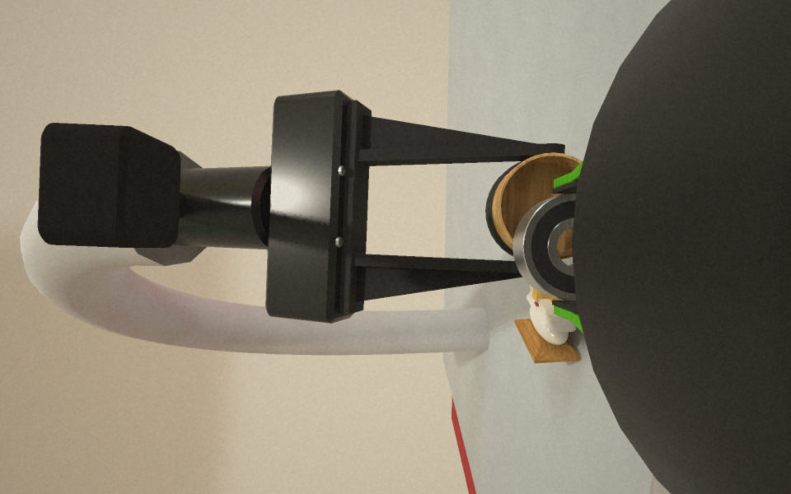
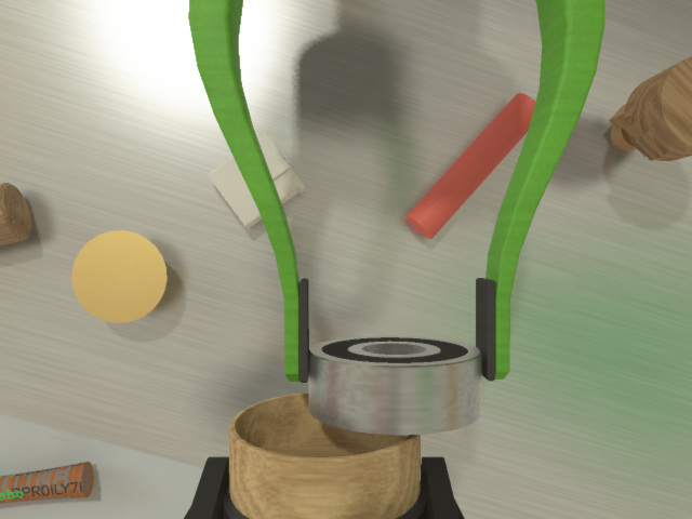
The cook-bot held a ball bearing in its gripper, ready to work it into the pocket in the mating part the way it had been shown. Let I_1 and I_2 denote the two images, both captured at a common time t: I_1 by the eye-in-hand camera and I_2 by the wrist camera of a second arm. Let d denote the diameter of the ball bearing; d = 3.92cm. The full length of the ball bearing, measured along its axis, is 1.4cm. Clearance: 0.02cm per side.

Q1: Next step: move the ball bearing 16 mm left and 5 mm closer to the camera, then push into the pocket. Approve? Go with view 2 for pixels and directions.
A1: No. Tilt the ball bearing's rear end 3° closer to the camera, pivoting on its leading end. Then make that move, and guide it straight in.
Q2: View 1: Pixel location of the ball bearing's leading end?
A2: (563, 246)
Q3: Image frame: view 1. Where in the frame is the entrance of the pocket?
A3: (552, 206)
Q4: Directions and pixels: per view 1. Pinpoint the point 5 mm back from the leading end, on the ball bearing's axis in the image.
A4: (568, 246)
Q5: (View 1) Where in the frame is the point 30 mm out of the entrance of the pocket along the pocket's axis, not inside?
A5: (579, 197)
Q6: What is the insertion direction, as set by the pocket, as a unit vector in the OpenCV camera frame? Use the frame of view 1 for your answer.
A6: [0.06, 0.00, 1.00]
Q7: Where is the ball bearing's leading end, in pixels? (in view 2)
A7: (394, 407)
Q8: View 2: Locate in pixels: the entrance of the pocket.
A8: (325, 420)
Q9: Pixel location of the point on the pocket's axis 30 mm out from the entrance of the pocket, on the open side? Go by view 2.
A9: (324, 286)
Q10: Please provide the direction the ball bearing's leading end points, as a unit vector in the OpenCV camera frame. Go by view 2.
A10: [0.00, 1.00, 0.02]
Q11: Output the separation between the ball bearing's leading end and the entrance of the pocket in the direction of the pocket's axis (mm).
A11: 1 mm
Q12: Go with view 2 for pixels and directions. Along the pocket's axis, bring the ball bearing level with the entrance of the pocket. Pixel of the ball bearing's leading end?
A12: (394, 413)
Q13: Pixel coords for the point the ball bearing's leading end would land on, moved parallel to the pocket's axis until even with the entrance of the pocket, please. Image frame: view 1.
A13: (562, 247)
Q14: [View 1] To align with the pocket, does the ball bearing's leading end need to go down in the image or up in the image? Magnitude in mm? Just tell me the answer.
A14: Up, 16 mm
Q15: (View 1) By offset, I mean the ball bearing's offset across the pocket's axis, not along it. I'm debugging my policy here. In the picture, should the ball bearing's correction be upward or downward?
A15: Upward
